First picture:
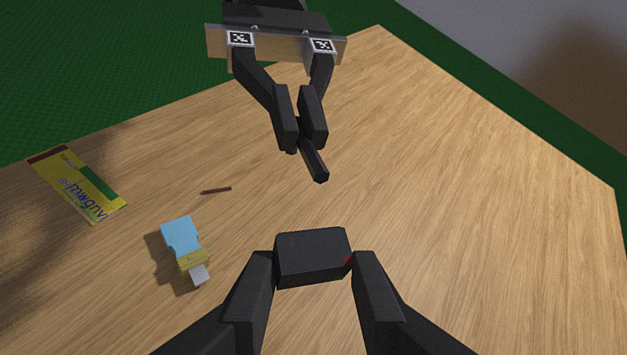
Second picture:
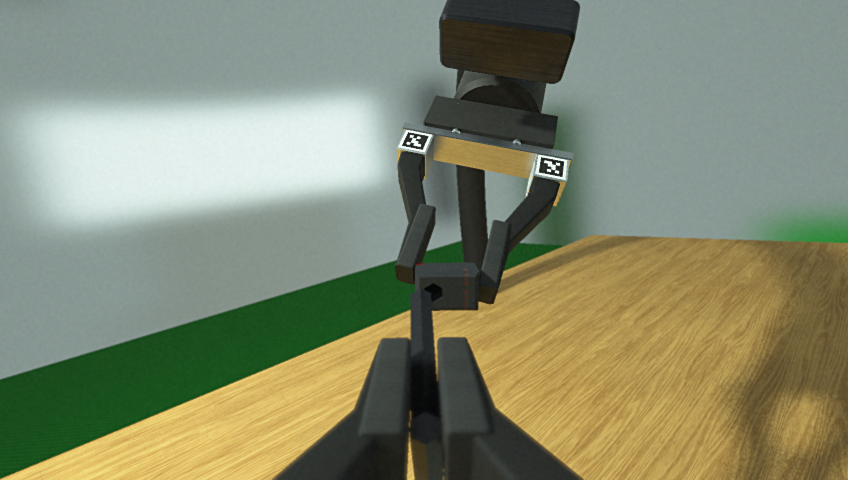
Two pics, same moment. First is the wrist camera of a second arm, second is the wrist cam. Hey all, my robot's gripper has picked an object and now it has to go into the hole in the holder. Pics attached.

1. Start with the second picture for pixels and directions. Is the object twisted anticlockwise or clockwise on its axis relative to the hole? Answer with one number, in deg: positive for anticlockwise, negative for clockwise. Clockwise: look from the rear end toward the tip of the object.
3

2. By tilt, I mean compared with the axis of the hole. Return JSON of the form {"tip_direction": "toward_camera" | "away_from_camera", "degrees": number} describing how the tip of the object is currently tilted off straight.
{"tip_direction": "toward_camera", "degrees": 18}

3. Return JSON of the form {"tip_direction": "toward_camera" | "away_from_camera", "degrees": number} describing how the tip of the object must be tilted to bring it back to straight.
{"tip_direction": "away_from_camera", "degrees": 18}

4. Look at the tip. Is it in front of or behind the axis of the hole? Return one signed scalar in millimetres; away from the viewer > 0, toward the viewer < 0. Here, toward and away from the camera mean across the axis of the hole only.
-7

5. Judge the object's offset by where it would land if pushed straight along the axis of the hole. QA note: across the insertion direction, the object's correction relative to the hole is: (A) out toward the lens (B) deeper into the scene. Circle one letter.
B

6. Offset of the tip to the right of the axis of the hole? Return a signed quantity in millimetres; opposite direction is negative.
-5

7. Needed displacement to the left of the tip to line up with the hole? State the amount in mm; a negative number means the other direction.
-5
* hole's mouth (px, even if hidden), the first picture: (320, 235)
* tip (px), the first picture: (322, 177)
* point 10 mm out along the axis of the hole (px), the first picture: (314, 213)
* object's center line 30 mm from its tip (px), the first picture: (304, 143)
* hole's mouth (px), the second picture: (433, 293)
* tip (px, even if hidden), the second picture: (421, 297)
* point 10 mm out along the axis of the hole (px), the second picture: (434, 301)
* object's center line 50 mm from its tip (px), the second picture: (425, 431)
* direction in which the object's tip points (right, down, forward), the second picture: [-0.03, -0.48, 0.88]
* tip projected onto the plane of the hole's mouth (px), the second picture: (421, 277)
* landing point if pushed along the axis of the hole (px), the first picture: (335, 226)

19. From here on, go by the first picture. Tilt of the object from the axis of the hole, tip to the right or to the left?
right

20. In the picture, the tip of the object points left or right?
right
